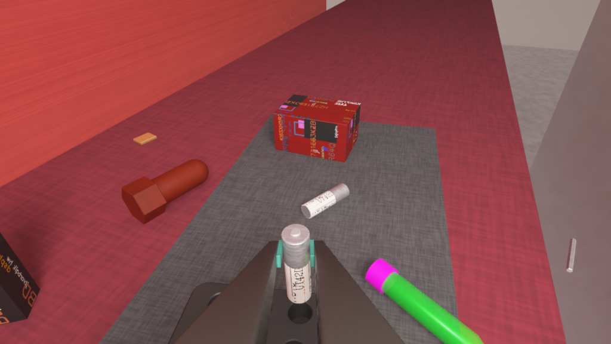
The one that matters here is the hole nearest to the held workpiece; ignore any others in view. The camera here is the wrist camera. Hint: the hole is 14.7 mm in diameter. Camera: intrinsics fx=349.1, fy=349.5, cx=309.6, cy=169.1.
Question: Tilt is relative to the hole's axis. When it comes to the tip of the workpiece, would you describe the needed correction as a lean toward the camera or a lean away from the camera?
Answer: Toward
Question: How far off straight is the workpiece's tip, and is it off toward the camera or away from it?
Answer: 2°, away from the camera
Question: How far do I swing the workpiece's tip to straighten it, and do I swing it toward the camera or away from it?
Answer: 2°, toward the camera
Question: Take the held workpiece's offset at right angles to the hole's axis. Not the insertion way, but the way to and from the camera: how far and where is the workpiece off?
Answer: 2.4 mm too far from the camera
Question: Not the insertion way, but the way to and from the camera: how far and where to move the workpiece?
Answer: 2.4 mm closer to the camera
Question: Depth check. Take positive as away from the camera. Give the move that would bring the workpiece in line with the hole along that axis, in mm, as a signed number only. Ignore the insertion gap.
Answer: -2.4
